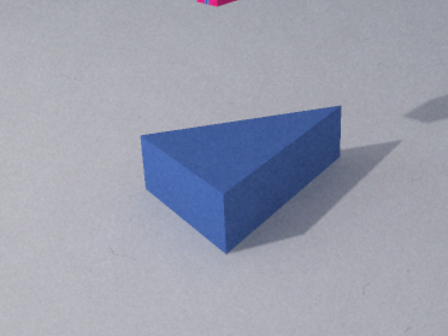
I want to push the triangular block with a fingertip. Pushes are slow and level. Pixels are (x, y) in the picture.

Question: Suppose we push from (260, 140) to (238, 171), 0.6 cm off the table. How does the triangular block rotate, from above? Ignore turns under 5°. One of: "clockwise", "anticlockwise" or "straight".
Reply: straight
